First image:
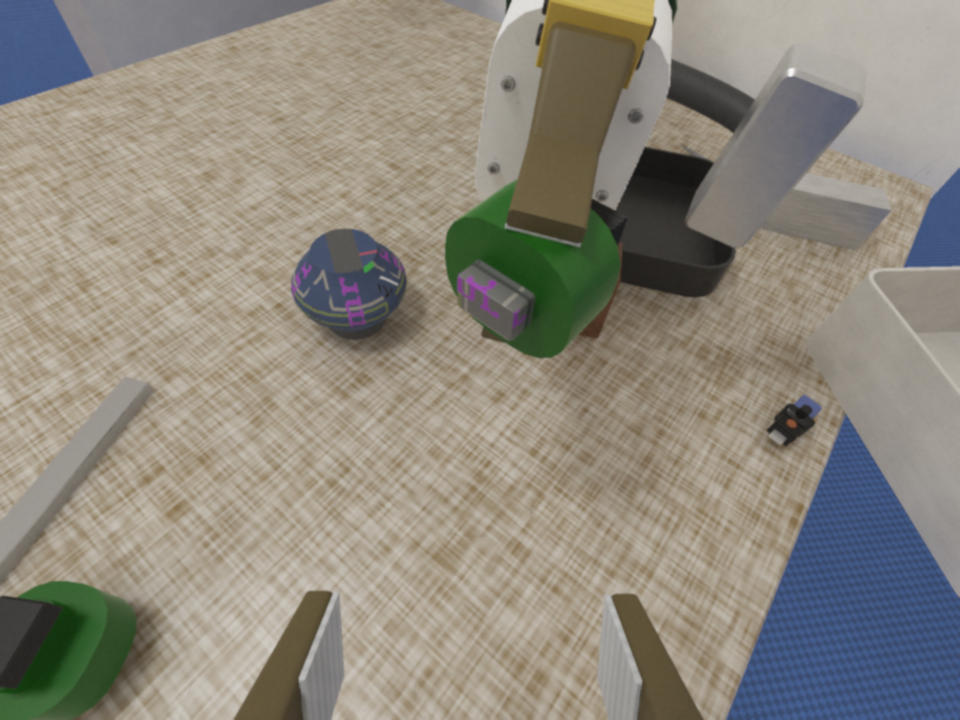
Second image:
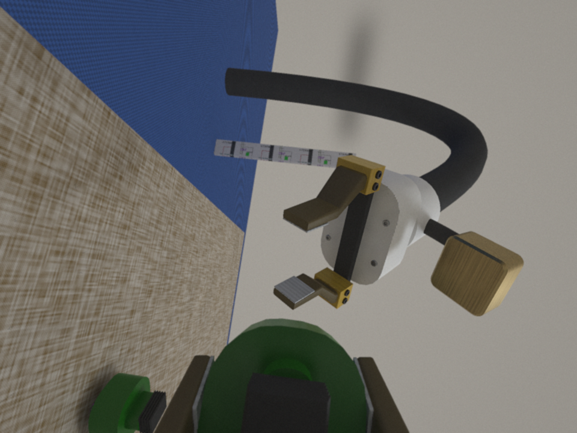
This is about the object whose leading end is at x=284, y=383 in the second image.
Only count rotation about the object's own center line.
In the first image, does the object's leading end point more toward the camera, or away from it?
toward

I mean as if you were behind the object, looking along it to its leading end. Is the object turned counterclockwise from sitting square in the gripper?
no

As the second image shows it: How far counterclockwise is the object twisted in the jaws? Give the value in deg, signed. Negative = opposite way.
-7
